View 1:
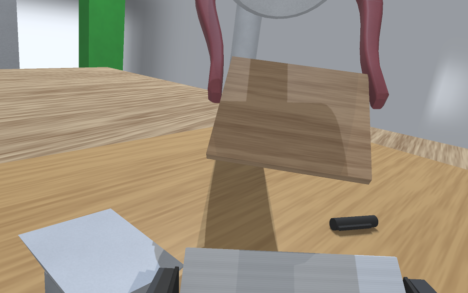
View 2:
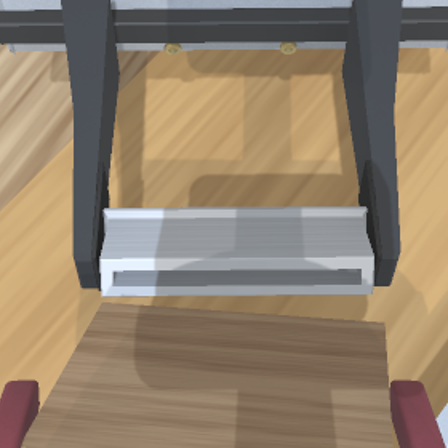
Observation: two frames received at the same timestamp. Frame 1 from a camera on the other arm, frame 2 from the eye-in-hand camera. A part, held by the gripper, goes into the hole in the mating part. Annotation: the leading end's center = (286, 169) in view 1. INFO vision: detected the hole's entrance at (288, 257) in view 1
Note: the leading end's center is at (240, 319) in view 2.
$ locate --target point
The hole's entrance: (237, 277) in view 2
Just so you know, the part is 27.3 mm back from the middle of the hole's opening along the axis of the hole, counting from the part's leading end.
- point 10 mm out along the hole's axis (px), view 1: (286, 226)
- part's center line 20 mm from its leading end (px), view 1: (292, 121)
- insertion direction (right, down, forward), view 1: [-0.04, 0.78, -0.63]
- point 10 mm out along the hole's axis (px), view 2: (238, 302)
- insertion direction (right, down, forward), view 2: [0.00, -0.29, 0.96]
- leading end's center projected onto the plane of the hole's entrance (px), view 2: (237, 250)
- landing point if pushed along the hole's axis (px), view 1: (291, 248)

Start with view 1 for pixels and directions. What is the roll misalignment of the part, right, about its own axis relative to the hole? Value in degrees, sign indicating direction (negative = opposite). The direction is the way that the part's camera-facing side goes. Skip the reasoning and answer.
0

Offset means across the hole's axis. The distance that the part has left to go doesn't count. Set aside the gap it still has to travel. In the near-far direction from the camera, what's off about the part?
It's too near the camera.

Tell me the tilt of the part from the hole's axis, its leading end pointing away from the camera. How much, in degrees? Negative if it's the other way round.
4

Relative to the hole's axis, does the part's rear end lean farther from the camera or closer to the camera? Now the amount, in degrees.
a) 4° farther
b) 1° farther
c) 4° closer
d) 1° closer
c
